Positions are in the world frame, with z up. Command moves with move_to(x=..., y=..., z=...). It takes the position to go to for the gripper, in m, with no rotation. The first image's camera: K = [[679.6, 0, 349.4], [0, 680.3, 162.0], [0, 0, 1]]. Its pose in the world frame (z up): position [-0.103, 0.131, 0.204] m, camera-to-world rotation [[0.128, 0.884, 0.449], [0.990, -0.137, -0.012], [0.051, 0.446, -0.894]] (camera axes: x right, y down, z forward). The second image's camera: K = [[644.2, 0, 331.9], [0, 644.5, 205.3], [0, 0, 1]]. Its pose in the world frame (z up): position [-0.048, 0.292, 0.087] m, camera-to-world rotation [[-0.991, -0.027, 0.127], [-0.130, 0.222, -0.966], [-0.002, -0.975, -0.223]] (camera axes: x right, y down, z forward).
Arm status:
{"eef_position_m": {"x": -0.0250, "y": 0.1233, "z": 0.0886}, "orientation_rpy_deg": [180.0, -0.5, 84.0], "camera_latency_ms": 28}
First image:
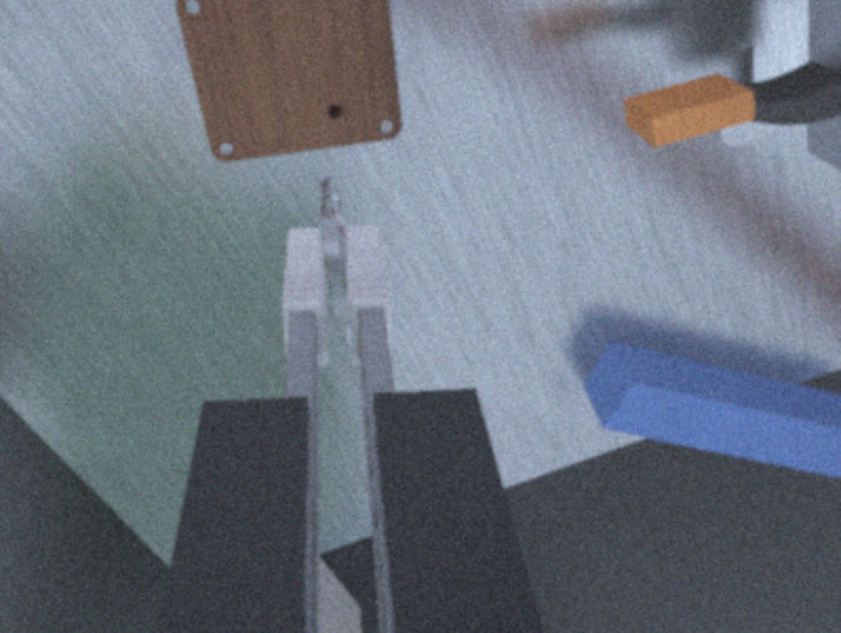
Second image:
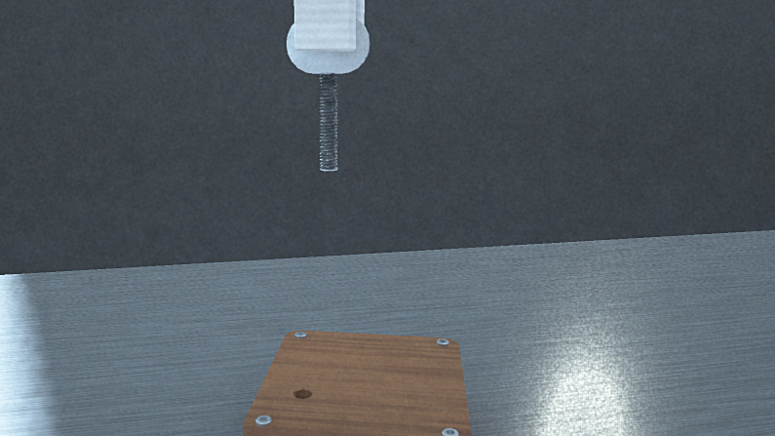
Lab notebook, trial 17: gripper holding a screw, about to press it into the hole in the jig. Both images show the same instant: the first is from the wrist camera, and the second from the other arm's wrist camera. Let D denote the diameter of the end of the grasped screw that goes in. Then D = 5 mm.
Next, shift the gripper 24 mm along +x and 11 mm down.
move_to(x=-0.0010, y=0.1233, z=0.0776)
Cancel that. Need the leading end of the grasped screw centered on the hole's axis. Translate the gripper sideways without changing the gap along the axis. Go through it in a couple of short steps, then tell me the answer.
Now at {"x": -0.0250, "y": 0.1233, "z": 0.0886}
Move by {"x": 0.0075, "y": 0.0023, "z": 0.0000}
x: -0.0250 + 0.0075 = -0.0175
y: 0.1233 + 0.0023 = 0.1256
z: 0.0886 + 0.0000 = 0.0886
Answer: move_to(x=-0.0175, y=0.1256, z=0.0886)
